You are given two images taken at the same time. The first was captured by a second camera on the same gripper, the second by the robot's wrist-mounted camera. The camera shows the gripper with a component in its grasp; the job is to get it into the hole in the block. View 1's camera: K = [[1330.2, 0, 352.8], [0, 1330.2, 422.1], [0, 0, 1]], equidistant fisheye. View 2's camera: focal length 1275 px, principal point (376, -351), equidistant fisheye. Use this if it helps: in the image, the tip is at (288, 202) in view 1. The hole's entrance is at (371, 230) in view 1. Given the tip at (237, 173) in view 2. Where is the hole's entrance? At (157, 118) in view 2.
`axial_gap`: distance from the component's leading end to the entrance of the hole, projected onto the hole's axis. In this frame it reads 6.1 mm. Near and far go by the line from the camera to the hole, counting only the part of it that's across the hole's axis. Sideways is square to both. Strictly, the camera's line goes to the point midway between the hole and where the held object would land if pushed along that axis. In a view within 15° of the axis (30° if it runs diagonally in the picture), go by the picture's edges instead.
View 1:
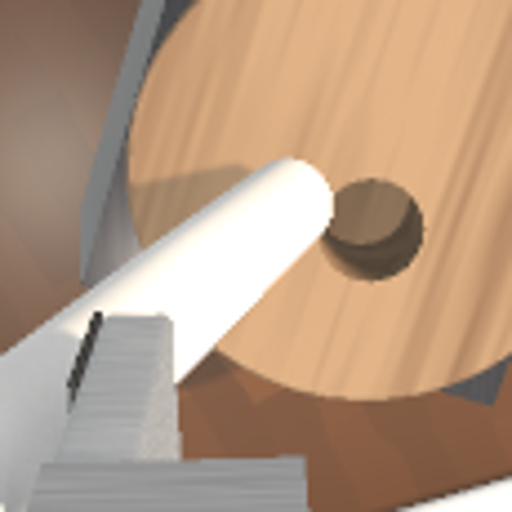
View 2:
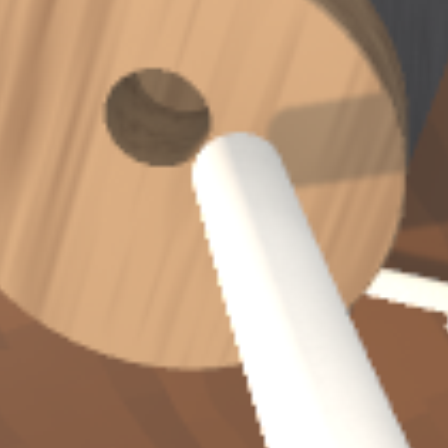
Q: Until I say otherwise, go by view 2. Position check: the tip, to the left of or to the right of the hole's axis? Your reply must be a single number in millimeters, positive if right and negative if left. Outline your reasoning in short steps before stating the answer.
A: Tip at (237, 173), hole at (157, 118)
Gap along the axis ≈ 6.1 mm
Pushed straight in, it lands at (242, 157)
Its miss has a component of 93.8 px right
Scale that way ≈ 6.07 px/mm
Offset = 93.8 / 6.07 = 15.5 mm
So: 15.5
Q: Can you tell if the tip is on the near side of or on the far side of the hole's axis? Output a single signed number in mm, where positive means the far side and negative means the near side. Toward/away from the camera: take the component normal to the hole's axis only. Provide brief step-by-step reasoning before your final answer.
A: View 2: tip at (237, 173), hole at (157, 118)
View 1: tip at (288, 202), hole at (371, 230)
Let g be the gap along the axis, d the offset away from view 2's camera, and s the offset to the right in view 2
s ≈ 15.5 mm
In view 2 it looks 2.3 mm out along the axis: 0.44 g + 0.9 d - 0.07 s = 2.3
In view 1 it looks -8.4 mm out along the axis: 0.26 g - 0.75 d - 0.61 s = -8.4
Solving: g = 6.2 mm, d = 0.7 mm
So: 0.7
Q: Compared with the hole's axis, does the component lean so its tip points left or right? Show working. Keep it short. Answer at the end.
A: Tip at (237, 173)
50 mm back along its center line: (295, 337)
If it were straight, that would be at (185, 337)
The difference has a component of 101.9 px right
At about 7.96 px/mm, that's 101.9 / 7.96 = 12.8 mm
Its back end leans asin(12.8 / 50) = 15° that way, so its tip points left
So: Left
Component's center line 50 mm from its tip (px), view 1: (189, 287)
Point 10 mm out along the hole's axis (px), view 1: (376, 246)
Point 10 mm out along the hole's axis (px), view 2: (145, 142)
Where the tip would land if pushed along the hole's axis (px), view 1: (287, 194)
